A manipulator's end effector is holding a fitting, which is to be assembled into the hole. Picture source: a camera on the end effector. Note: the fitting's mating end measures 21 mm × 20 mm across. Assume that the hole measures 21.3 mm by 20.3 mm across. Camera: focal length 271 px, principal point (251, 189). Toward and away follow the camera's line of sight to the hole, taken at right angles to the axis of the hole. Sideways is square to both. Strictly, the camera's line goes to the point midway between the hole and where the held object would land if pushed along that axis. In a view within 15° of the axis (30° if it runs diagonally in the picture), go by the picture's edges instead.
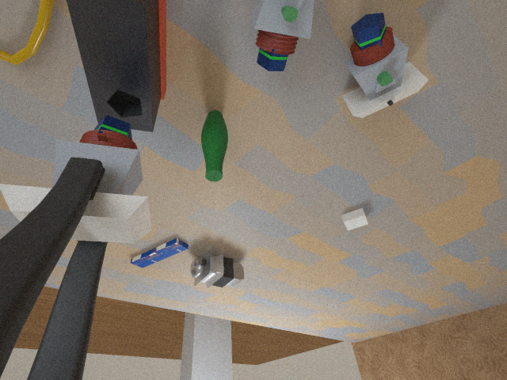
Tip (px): (115, 129)
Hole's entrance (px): (125, 105)
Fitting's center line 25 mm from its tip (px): (104, 160)
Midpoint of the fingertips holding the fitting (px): (96, 190)
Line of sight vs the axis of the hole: 40°
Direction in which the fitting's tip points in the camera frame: [-0.05, -0.80, 0.60]
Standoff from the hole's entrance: 21.2 mm
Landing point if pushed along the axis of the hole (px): (123, 107)
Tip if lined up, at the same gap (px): (117, 127)
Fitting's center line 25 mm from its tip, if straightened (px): (104, 160)

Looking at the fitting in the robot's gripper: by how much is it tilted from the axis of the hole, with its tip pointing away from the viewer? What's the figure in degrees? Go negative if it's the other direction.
0

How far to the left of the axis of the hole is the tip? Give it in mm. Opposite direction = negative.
0.6
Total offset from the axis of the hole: 2.4 mm
